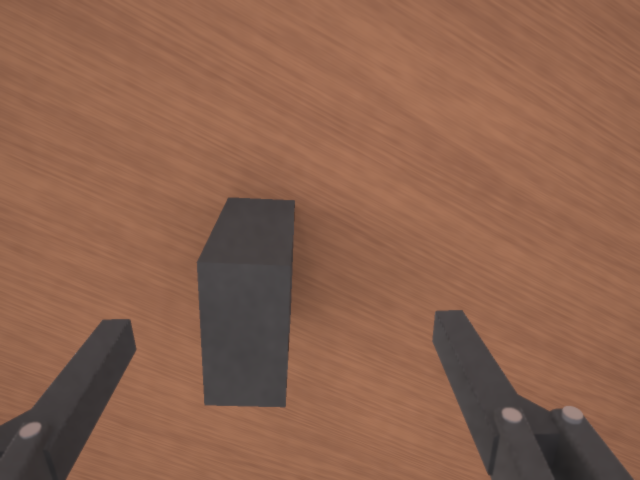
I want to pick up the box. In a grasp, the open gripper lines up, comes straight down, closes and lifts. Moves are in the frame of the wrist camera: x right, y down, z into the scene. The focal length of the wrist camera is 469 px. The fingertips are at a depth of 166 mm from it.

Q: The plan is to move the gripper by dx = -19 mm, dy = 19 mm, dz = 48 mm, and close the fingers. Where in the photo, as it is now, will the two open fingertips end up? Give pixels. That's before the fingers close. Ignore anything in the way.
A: (133, 355) and (366, 349)

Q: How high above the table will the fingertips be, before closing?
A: 53 mm

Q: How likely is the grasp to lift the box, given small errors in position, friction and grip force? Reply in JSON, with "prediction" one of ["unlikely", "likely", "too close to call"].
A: {"prediction": "likely"}
